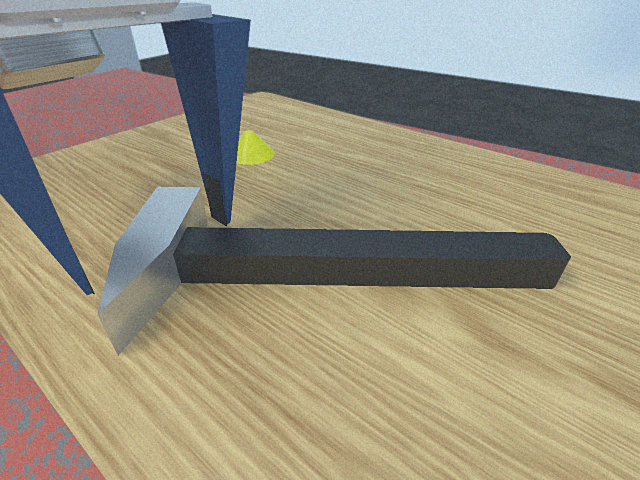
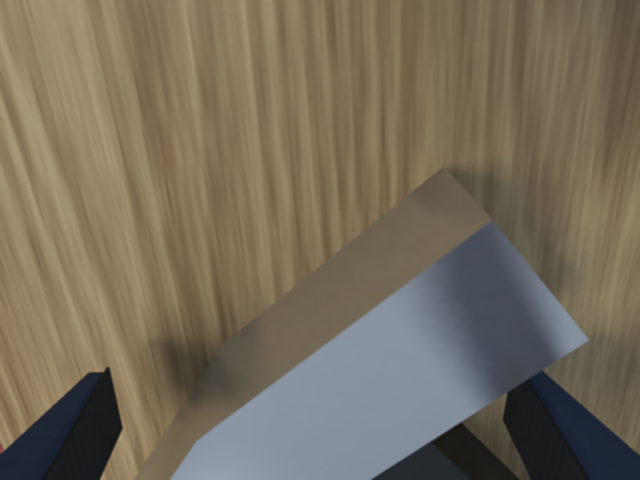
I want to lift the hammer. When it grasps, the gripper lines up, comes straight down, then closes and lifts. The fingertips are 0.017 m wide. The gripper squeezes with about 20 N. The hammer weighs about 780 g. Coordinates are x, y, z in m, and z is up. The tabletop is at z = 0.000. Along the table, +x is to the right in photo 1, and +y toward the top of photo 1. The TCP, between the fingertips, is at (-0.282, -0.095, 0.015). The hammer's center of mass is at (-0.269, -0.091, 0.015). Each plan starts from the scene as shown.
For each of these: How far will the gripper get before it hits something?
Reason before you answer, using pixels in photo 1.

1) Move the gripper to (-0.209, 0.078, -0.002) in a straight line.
Path of the gripper's tip: (160, 250) to (294, 158)
Height above the table: 0.015 m to -0.002 m
After 0.018 m, a finger hits the hammer at (112, 254).
Answer: About 0.018 m

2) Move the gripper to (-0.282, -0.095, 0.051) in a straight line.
Path of the gripper's tip: (160, 250) to (145, 199)
Height above the table: 0.015 m to 0.051 m
Nothing is in the way.
Answer: All the way

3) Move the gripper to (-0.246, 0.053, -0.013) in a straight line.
Path of the gripper's tip: (160, 250) to (255, 180)
Height above the table: 0.015 m to -0.013 m
After 0.022 m, a finger hits the hammer at (113, 249).
Answer: About 0.022 m
